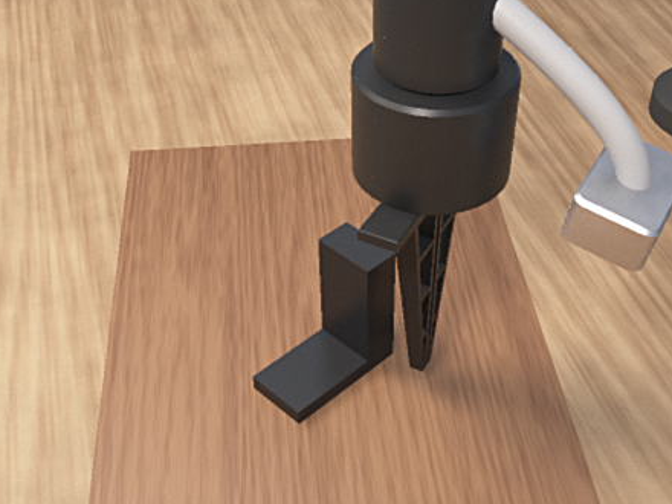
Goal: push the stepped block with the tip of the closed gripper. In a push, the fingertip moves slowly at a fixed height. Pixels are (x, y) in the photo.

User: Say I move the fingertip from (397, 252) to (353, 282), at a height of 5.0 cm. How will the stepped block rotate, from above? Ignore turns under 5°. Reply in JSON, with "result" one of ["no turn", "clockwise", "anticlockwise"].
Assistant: {"result": "no turn"}
